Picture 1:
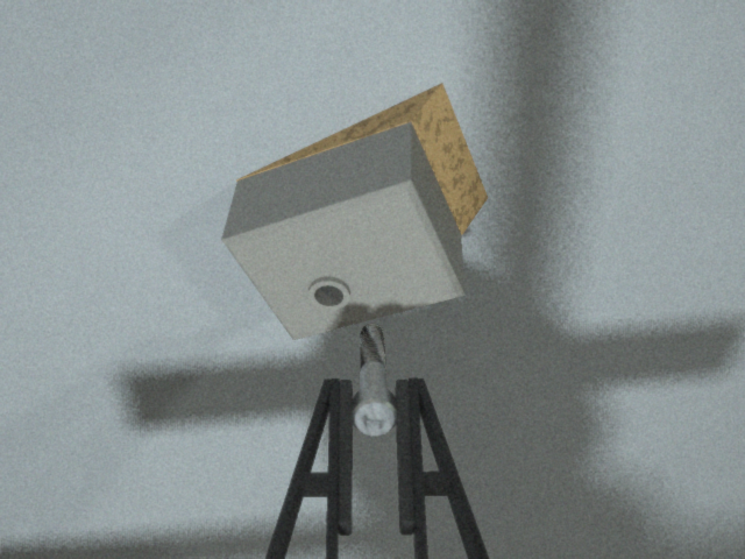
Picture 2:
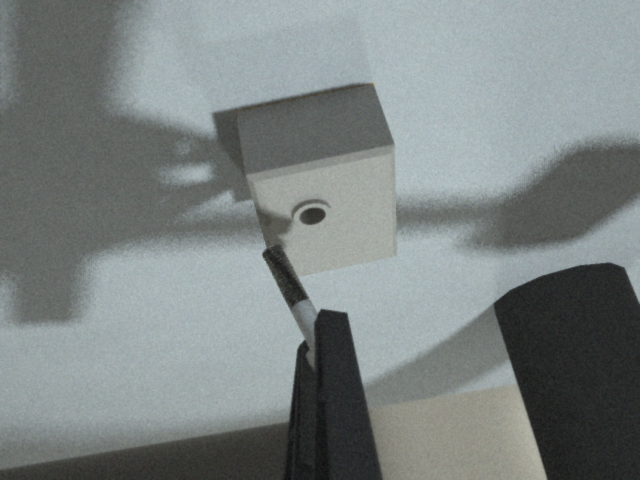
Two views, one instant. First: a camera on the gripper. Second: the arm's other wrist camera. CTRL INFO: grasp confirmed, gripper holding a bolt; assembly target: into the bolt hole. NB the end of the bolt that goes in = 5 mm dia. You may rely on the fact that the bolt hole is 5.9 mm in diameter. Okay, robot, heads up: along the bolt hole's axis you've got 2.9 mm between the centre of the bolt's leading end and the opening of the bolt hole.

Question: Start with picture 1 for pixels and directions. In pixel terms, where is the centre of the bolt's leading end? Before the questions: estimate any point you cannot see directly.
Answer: (372, 333)
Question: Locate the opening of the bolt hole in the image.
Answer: (328, 296)
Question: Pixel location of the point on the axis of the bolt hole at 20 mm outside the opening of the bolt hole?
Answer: (320, 373)
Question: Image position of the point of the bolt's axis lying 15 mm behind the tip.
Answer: (373, 372)
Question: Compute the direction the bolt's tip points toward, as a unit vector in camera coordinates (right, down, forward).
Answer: [-0.01, -0.43, 0.90]
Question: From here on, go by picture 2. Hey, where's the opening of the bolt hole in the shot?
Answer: (312, 216)
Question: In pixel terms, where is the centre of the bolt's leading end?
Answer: (271, 250)
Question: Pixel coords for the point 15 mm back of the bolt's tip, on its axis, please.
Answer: (301, 306)
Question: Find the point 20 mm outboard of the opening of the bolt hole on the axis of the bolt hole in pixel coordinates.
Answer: (329, 292)
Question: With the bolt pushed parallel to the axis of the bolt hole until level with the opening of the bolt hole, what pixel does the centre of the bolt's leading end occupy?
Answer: (269, 240)
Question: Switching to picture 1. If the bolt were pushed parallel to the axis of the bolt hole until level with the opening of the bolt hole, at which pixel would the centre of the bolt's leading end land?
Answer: (372, 323)
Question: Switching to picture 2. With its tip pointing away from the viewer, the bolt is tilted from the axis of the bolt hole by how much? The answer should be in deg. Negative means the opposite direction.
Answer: -9.7
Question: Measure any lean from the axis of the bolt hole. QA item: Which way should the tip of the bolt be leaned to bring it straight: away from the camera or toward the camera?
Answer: The tip should be leaned 9.7° away from the camera.
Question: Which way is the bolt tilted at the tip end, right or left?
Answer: Left
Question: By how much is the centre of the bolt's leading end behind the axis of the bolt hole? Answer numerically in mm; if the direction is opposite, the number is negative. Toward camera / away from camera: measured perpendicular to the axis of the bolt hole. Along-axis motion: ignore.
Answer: 5.4
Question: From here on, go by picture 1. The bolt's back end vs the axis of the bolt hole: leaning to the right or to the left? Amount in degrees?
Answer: 1.5° right
